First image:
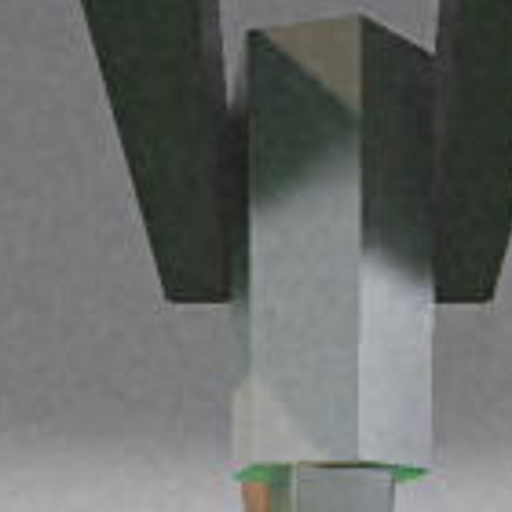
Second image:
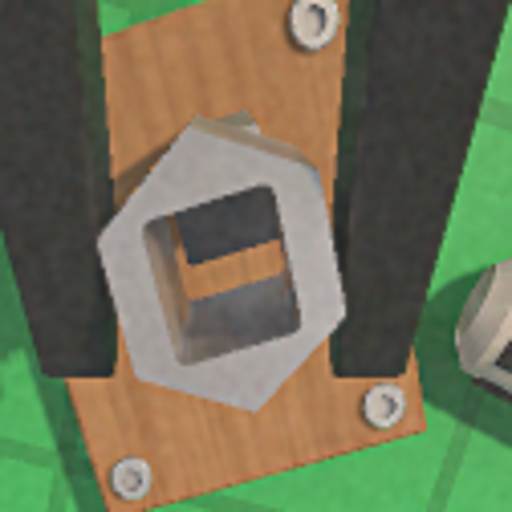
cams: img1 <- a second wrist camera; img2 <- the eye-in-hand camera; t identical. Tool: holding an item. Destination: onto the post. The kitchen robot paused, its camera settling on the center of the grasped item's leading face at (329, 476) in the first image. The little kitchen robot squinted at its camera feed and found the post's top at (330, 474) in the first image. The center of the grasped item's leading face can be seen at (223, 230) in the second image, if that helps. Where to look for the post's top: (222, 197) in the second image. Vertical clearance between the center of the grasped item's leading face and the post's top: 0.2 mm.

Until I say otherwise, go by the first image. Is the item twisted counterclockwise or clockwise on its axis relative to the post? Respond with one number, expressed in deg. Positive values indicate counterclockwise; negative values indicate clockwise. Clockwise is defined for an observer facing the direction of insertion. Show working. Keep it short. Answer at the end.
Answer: Across its leading end, its midline runs from (242, 473) to (412, 479)
Matched to the post, that would run from (242, 473) to (412, 479)
So it's rolled about 0°
Final answer: 0

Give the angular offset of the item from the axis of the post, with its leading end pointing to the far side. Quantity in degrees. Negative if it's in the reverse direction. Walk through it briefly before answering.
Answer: Leading end at (329, 476)
30 mm back along its center line: (329, 121)
If it were straight, that would be at (329, 121)
The difference has a component of 0.1 px to the far side
At about 4.95 px/mm, that's 0.1 / 4.95 = 0.0 mm
Its back end leans asin(0.0 / 30) = 0° that way
Final answer: 0

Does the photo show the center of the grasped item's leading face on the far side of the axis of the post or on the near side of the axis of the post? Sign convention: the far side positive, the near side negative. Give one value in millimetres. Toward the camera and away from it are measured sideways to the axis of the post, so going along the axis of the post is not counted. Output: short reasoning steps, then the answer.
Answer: Leading end at (329, 476), post at (330, 474)
Gap along the axis ≈ 0.2 mm
Pushed straight on, it lands at (329, 478)
Its miss has a component of 3.7 px to the far side
Scale that way ≈ 1.36 px/mm
Offset = 3.7 / 1.36 = 2.7 mm
Final answer: +2.7

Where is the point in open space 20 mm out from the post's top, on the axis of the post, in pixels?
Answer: (330, 236)

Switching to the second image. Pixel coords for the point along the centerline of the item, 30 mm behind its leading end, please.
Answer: (223, 271)

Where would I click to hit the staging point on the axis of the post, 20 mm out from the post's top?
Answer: (222, 217)

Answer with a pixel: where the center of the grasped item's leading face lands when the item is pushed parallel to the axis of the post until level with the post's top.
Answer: (223, 230)
